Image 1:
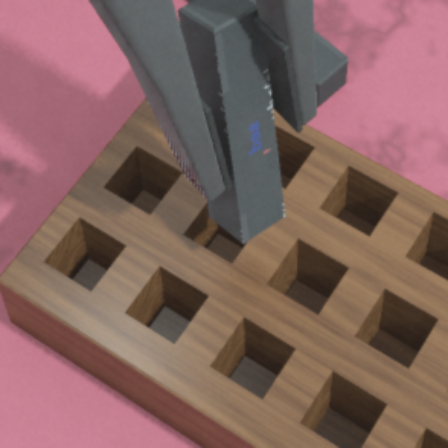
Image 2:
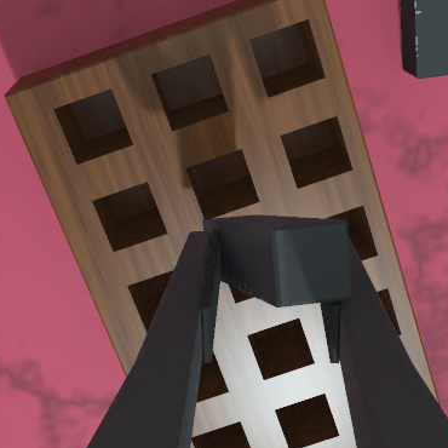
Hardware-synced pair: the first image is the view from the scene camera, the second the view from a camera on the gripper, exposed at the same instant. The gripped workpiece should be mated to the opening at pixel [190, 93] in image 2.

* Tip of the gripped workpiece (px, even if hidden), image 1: [247, 218]
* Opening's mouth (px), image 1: [143, 179]
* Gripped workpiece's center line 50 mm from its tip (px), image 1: [226, 65]
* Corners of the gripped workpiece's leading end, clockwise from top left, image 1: [213, 219], [250, 195], [282, 218], [244, 243]
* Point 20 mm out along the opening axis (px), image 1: [138, 142]
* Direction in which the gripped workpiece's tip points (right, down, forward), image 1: [0.11, 0.83, 0.54]
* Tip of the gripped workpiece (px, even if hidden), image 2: [231, 244]
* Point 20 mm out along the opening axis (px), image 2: [193, 109]
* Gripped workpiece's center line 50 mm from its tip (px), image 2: [285, 257]
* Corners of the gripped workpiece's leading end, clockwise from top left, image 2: [204, 221], [253, 217], [257, 266], [208, 271]
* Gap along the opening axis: 18.5 mm
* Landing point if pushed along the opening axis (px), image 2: [225, 219]
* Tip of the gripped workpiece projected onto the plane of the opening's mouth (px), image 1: [248, 251]
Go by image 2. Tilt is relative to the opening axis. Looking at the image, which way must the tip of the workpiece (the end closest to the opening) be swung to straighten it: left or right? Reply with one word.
right
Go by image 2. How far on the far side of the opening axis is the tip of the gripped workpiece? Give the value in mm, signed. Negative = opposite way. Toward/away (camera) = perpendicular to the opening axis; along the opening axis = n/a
37.1
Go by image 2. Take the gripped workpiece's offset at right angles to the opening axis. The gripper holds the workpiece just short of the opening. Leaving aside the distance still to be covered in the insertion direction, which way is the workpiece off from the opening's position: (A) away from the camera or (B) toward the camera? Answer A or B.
A
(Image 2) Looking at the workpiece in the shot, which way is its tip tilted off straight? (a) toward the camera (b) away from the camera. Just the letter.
b
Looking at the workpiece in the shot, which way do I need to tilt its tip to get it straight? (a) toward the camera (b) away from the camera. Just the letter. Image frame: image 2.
a
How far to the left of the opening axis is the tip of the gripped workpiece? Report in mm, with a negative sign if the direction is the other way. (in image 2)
-1.7
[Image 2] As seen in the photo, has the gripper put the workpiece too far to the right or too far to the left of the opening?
It has put it too far to the right.
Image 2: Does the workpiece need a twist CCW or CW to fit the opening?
It needs a 16.4° twist CCW.
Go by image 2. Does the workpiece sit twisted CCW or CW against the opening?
It sits twisted 16.4° CW.
